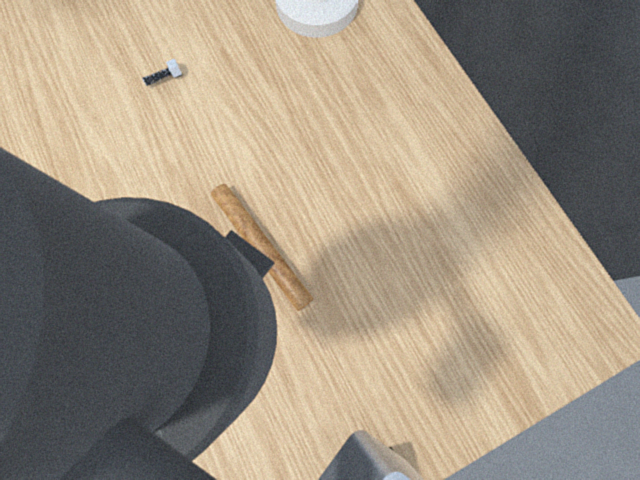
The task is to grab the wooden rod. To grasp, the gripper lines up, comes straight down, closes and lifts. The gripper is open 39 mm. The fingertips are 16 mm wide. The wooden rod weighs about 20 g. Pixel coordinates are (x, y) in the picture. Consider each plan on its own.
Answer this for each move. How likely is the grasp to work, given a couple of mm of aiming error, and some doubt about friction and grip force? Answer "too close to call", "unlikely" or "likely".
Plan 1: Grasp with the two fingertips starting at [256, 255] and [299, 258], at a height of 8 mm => unlikely
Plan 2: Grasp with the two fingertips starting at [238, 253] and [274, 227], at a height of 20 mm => unlikely
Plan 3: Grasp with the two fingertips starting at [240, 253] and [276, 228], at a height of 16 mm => unlikely
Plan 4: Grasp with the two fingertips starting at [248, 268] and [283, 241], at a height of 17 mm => unlikely
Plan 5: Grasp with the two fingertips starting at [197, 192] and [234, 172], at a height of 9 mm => unlikely
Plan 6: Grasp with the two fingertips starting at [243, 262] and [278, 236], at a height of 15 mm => too close to call
